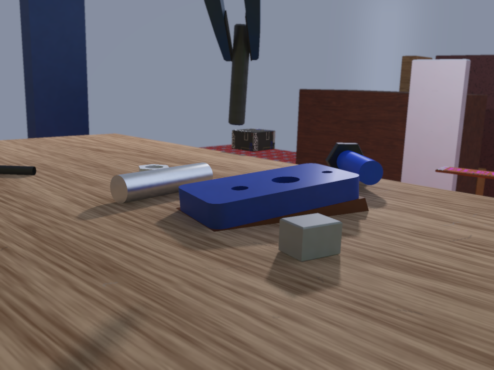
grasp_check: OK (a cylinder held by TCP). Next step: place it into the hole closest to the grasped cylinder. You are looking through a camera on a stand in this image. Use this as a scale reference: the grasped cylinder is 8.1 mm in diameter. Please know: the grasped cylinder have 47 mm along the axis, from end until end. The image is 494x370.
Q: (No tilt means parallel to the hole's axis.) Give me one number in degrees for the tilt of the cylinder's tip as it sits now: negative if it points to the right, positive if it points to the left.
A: +7°
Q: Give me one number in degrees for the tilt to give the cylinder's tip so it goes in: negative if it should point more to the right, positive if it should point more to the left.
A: -7°
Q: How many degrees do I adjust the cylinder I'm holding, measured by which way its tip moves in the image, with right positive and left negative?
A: 7°
